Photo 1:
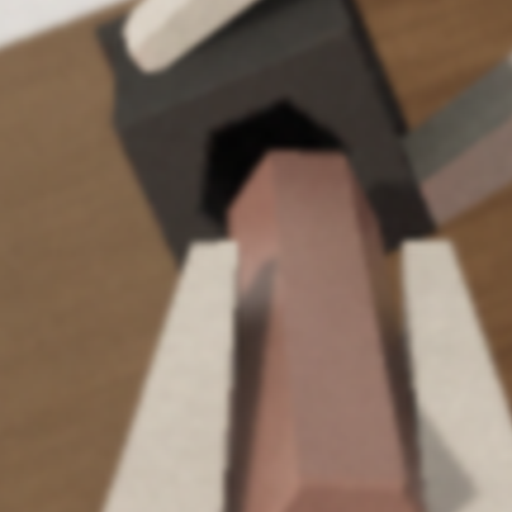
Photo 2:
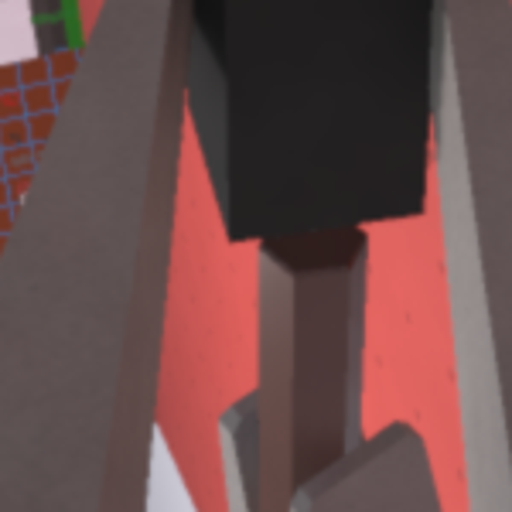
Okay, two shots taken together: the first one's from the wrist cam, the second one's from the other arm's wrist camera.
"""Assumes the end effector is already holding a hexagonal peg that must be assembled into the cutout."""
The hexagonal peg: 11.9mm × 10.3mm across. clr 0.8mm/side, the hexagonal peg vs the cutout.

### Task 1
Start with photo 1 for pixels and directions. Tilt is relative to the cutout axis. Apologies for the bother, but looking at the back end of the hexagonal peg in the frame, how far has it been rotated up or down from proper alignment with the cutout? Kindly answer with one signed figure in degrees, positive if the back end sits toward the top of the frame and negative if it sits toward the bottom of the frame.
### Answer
-1.5°

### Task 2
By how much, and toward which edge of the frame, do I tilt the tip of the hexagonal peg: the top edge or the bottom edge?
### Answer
1.5° toward the bottom edge
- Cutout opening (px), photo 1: (278, 181)
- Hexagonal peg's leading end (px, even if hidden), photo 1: (303, 213)
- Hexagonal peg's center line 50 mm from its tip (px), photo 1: (329, 436)
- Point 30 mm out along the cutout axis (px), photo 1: (300, 280)
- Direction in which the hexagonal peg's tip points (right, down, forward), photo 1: [-0.05, -0.31, 0.95]
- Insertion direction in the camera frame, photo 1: [-0.08, -0.29, 0.95]
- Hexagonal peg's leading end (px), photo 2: (313, 237)
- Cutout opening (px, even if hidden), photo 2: (302, 163)
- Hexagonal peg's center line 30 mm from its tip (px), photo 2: (310, 430)
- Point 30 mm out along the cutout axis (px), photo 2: (299, 374)
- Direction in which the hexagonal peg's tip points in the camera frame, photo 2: [0.01, -0.81, -0.58]
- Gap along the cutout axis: 9 mm
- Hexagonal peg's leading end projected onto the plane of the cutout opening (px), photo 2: (314, 169)
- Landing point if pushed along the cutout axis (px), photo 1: (296, 186)

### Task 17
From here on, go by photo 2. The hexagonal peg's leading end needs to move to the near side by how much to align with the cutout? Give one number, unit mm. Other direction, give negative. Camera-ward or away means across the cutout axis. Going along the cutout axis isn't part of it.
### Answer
-1

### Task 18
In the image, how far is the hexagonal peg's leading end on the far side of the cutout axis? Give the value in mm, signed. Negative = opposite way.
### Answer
-1
